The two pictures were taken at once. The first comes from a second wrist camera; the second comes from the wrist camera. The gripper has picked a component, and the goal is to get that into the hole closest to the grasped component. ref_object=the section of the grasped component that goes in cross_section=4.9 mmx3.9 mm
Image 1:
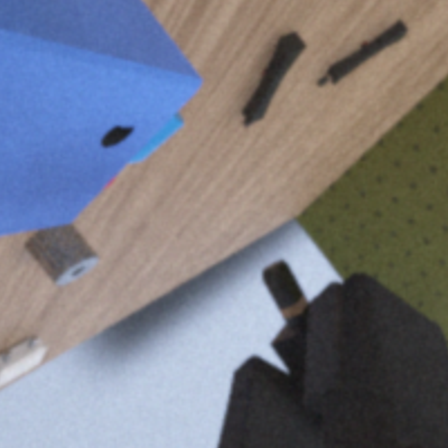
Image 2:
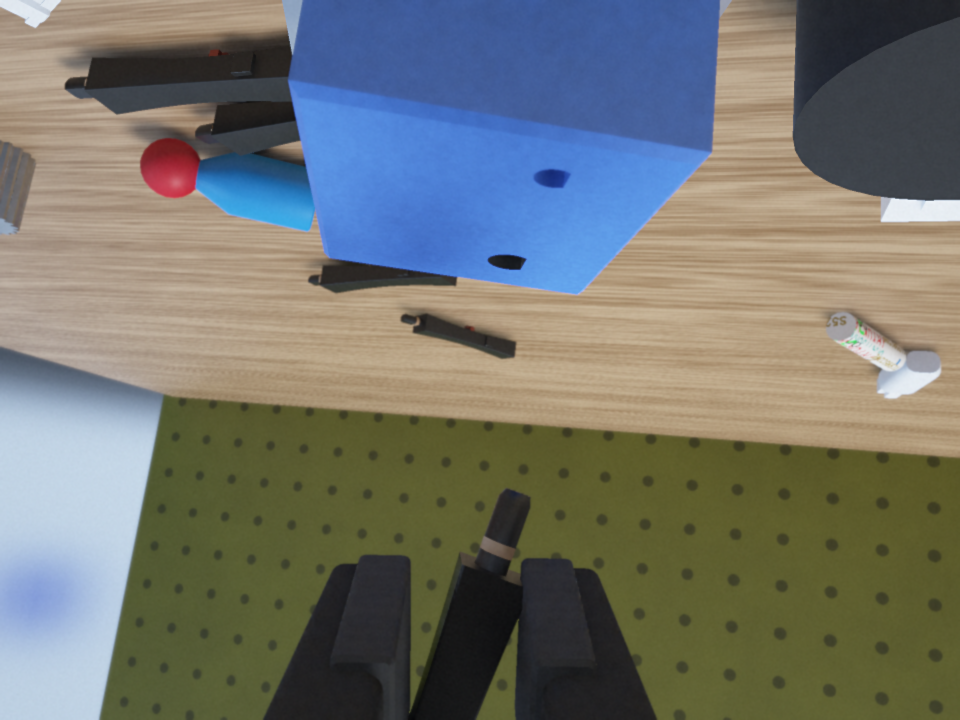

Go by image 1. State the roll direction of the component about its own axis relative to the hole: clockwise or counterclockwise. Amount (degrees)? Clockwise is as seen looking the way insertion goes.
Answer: Counterclockwise, 2.9°
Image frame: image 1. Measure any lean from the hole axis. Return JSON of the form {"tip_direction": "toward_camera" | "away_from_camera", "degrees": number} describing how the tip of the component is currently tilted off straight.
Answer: {"tip_direction": "toward_camera", "degrees": 11.7}
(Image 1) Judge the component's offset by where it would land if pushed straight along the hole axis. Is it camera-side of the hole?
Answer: No.
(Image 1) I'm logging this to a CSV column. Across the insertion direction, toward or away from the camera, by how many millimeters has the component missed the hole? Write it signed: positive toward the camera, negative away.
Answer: -1.1
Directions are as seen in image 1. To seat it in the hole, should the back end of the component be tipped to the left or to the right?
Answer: right
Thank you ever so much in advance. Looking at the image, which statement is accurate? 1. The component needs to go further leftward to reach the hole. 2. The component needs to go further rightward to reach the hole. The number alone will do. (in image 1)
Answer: 1
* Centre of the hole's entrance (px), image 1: [118, 134]
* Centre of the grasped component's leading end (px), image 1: [272, 264]
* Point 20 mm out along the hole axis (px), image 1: [205, 247]
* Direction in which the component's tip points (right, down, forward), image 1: [-0.44, -0.87, -0.23]
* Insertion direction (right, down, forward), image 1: [-0.61, -0.79, -0.05]
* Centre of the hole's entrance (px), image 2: [509, 262]
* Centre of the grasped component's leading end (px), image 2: [520, 493]
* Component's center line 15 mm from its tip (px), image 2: [478, 612]
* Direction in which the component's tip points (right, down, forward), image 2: [0.35, -0.93, 0.12]
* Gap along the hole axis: 27.8 mm
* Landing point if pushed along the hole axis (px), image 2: [542, 277]
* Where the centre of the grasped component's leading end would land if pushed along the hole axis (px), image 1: [155, 112]
